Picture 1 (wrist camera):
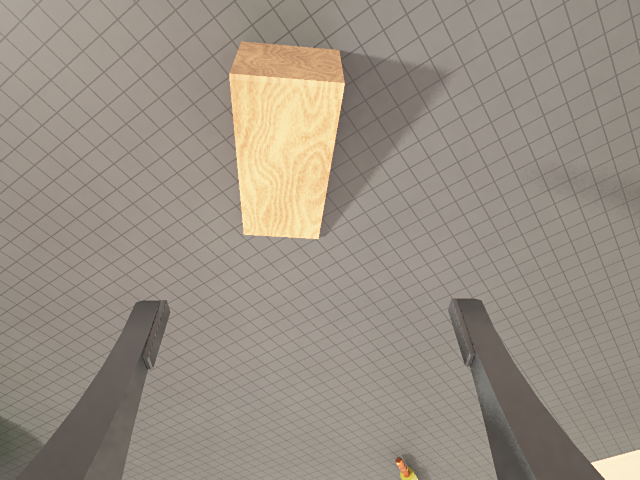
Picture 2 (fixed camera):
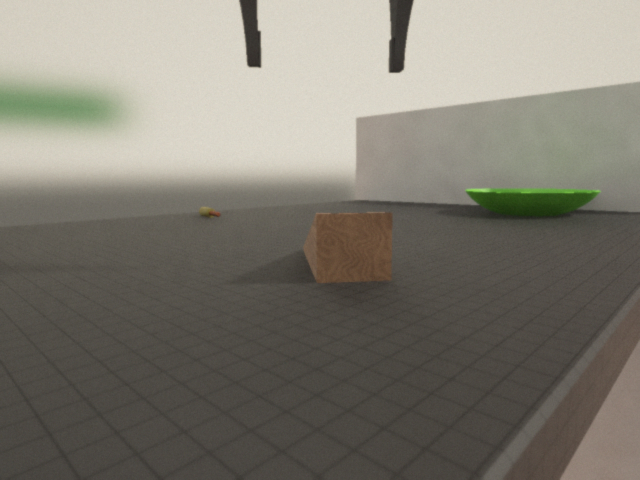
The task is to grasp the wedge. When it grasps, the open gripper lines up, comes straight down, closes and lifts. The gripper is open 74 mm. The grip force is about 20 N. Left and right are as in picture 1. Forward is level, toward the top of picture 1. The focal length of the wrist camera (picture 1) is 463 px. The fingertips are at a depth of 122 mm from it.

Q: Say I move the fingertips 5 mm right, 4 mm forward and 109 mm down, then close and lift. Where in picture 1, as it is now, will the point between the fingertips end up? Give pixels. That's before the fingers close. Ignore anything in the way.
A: (320, 115)

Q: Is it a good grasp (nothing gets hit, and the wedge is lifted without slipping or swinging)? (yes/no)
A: yes

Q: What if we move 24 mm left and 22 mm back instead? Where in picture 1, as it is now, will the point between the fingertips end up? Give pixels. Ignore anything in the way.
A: (228, 356)

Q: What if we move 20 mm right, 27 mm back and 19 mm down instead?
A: (371, 316)

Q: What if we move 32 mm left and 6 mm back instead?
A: (190, 321)

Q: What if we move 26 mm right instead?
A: (407, 303)
